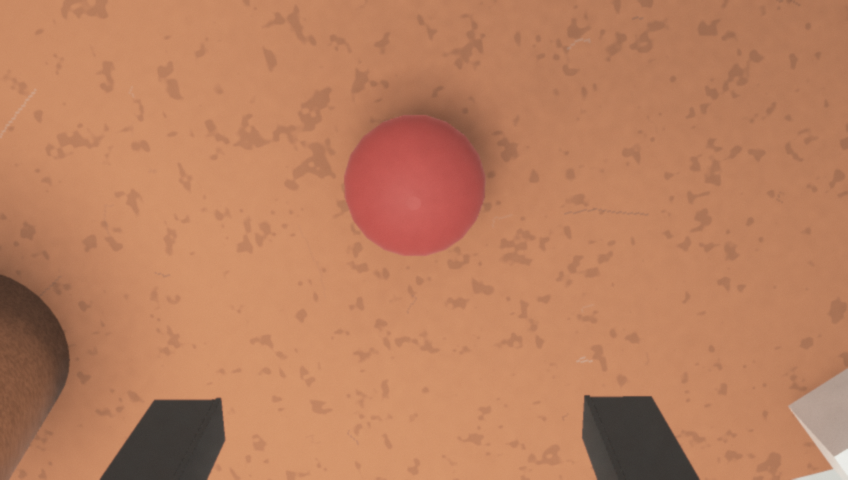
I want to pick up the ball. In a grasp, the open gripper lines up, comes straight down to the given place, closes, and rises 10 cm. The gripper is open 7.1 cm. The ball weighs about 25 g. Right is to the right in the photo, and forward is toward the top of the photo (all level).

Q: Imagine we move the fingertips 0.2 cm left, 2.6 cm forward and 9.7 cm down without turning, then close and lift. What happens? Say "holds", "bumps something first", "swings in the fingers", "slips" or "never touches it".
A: holds
